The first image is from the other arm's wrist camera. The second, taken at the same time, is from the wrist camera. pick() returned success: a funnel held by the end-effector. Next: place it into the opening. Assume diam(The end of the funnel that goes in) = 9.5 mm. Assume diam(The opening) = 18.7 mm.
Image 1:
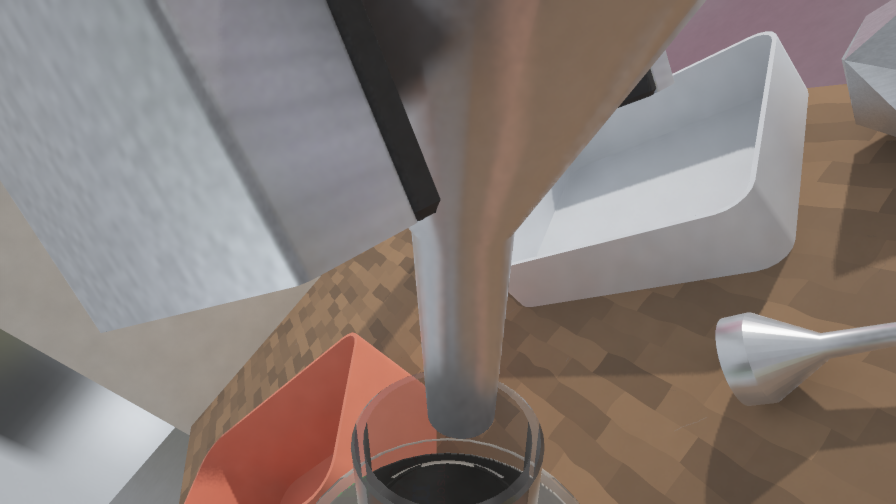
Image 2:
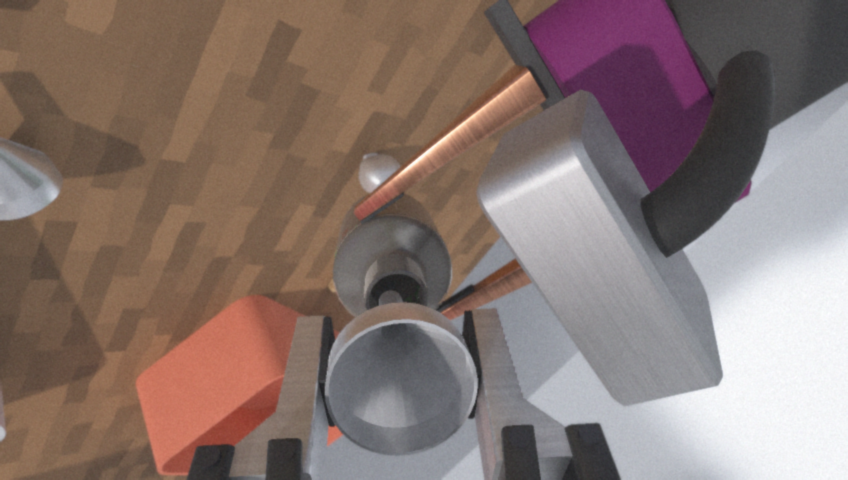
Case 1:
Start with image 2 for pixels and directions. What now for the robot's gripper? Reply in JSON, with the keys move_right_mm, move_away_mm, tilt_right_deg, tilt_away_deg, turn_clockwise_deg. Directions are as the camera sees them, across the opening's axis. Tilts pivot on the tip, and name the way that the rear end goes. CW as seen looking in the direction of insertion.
{"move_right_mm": 2.2, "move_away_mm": 0.5, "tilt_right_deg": -1, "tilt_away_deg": 0, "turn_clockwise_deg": 0}
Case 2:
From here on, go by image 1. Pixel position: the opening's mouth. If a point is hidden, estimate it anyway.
x=447, y=432
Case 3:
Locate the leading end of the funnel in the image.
x=461, y=412
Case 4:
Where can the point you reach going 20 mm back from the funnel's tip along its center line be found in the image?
x=462, y=259
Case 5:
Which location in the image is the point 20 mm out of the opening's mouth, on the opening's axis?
x=447, y=280
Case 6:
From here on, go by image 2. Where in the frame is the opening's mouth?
x=396, y=300
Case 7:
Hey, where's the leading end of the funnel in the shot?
x=390, y=301
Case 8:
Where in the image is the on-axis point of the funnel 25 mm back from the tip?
x=394, y=334
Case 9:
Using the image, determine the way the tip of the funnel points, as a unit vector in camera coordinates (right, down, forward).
[-0.12, -0.26, 0.96]
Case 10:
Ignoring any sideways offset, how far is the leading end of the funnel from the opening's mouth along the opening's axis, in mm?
1.4 mm
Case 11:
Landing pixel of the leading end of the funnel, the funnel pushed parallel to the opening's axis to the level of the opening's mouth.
x=390, y=299
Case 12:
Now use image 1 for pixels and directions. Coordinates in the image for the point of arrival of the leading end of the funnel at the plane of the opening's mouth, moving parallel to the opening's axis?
x=460, y=420
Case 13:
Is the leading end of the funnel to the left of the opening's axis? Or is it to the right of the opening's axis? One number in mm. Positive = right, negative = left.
1.5
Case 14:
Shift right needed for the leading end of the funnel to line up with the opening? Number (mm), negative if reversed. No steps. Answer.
-1.5
